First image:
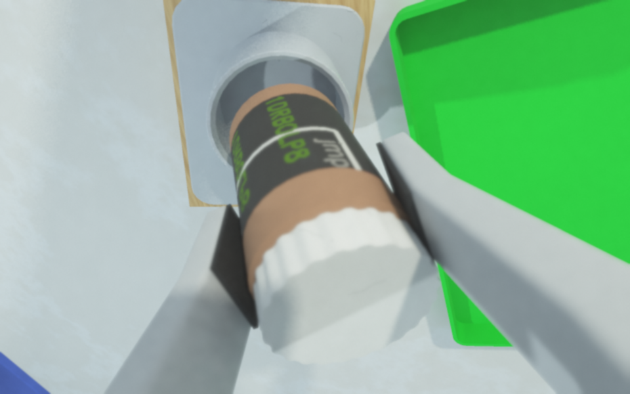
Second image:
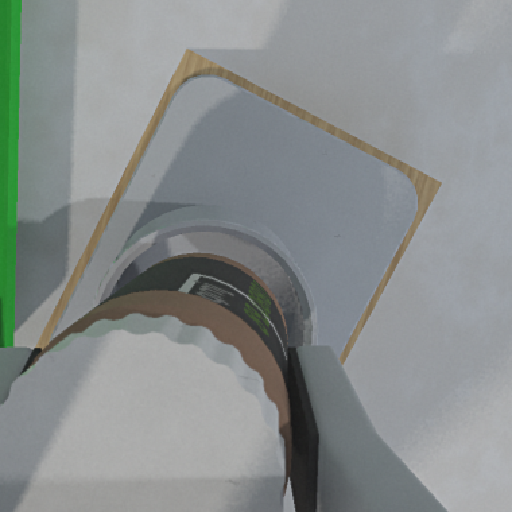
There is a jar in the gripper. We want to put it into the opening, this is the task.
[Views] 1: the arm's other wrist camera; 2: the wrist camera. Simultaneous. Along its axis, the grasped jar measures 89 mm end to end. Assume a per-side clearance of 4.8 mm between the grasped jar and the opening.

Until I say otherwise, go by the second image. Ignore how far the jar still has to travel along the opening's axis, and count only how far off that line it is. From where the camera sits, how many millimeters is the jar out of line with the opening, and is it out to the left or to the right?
1 mm, to the left
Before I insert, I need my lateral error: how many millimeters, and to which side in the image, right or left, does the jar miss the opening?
1 mm, left
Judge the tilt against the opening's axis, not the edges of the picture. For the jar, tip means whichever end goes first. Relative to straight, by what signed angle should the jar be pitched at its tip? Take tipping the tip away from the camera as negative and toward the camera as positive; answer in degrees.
+3.9°
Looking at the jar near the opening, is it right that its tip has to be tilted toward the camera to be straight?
Yes
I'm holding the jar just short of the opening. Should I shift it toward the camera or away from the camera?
I should shift it away from the camera.
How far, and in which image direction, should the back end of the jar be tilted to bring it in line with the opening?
5.9° to the right
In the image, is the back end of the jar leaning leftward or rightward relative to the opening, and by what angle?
Leftward, 5.9°
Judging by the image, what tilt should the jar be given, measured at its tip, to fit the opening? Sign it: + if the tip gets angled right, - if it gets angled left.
-5.9°
